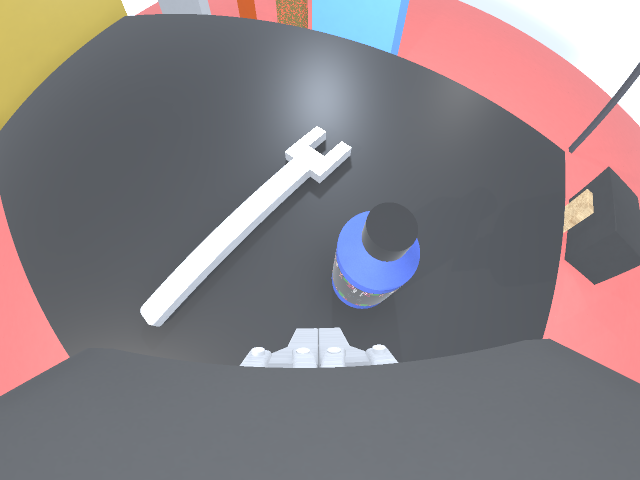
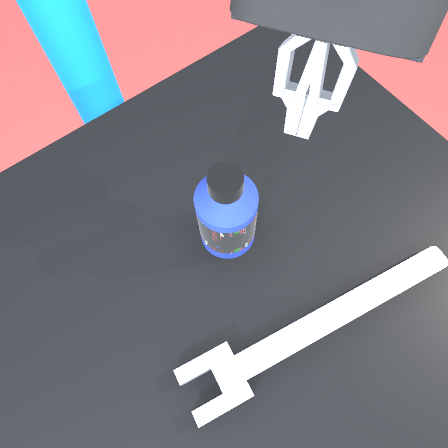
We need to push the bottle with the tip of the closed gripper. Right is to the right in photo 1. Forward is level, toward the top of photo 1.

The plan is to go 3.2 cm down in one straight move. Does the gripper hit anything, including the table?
No.
